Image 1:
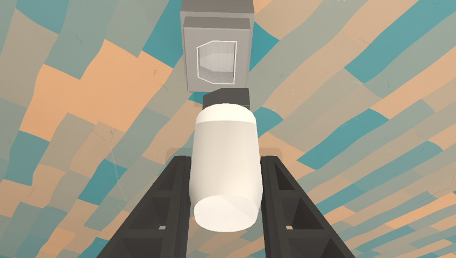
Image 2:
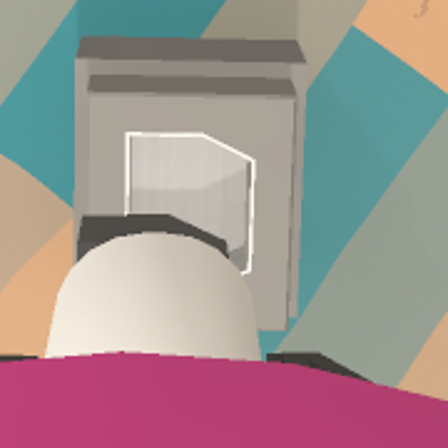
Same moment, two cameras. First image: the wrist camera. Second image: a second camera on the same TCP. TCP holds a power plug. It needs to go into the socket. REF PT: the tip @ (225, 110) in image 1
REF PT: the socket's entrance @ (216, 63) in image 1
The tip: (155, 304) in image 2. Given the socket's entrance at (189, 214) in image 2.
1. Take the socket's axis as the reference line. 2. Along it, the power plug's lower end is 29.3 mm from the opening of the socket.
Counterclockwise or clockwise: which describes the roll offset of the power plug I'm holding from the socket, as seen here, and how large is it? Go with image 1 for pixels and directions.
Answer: Counterclockwise, 1.8°.
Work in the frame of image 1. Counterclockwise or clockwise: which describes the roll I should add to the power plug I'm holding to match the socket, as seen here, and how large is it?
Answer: Clockwise, 1.8°.
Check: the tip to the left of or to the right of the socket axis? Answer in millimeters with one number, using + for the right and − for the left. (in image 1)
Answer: 3.9
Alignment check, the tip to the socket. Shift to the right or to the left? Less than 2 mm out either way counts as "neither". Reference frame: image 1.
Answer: Left
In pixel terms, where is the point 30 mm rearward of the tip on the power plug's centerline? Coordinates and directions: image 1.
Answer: (225, 182)
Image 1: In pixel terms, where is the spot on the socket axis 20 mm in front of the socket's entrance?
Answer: (215, 93)
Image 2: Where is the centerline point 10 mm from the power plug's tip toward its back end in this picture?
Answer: (154, 343)
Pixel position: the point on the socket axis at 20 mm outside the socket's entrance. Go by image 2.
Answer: (191, 272)
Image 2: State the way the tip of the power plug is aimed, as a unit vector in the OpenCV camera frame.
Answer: [0.00, -0.20, 0.98]
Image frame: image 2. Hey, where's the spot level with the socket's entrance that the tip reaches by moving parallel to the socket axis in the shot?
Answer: (157, 214)
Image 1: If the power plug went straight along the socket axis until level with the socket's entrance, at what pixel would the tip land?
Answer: (225, 63)
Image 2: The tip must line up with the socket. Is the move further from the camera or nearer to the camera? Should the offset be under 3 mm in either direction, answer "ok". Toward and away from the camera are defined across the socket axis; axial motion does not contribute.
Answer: ok
